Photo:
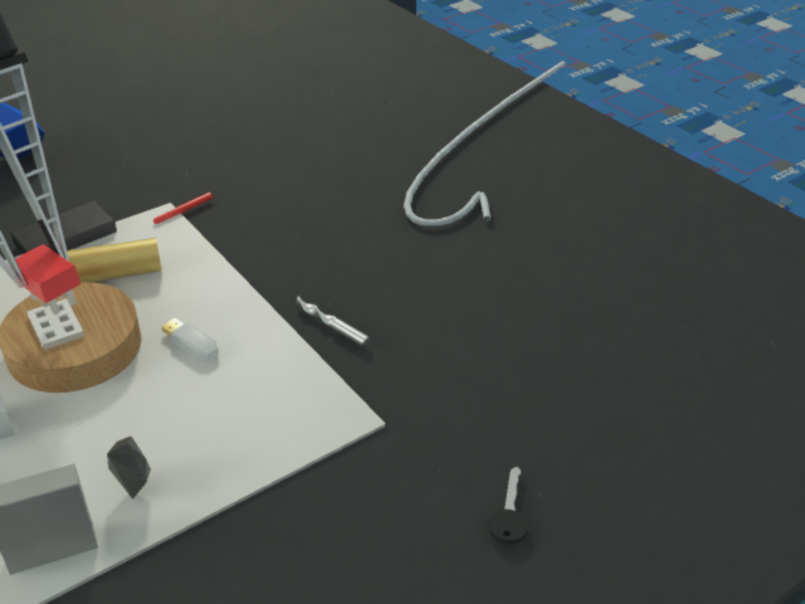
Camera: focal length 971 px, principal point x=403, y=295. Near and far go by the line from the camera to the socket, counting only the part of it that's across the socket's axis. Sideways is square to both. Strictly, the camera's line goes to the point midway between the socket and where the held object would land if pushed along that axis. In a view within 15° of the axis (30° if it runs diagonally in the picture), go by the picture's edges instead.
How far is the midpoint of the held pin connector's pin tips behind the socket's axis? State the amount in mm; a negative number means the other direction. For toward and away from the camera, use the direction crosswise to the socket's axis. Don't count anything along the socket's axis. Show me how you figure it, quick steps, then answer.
Lower end at x=54, y=300, socket at x=54, y=321
Gap along the axis ≈ 17.9 mm
Pushed straight in, it lands at x=60, y=322
Its miss has a component of 2.6 px toward the viewer
Scale that way ≈ 0.94 px/mm
Offset = 2.6 / 0.94 = 2.8 mm
So: -2.8

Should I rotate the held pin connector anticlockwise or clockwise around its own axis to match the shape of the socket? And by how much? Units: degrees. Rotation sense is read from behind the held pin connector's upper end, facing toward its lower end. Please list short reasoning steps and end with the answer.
Across its lower end, its midline runs from x=43, y=306 to x=64, y=295
Matched to the socket, that would run from x=42, y=305 to x=66, y=296
So it's rolled about 17° anticlockwise
So: clockwise, 17 degrees

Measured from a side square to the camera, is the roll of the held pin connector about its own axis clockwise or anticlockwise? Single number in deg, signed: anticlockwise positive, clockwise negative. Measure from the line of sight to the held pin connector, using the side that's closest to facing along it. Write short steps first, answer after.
Across its lower end, its midline runs from x=43, y=306 to x=64, y=295
Square to the camera, that would run from x=41, y=304 to x=66, y=297
So it's rolled about 21° anticlockwise
So: 21

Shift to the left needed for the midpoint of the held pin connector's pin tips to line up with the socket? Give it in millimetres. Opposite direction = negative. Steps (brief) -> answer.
Lower end at x=54, y=300, socket at x=54, y=321
Gap along the axis ≈ 17.9 mm
Pushed straight in, it lands at x=60, y=322
Its miss has a component of 5.0 px to the right
Scale that way ≈ 1.62 px/mm
Offset = 5.0 / 1.62 = 3.1 mm
So: 3.1

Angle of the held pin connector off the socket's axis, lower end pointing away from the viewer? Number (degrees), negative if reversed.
-2

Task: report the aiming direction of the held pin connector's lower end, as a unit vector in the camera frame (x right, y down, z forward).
[0.05, 0.79, 0.61]

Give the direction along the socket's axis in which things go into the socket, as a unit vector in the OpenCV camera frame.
[-0.01, 0.78, 0.62]

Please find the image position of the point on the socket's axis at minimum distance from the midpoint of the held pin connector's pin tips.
x=48, y=299

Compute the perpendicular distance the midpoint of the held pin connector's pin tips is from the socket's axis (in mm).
4.1 mm
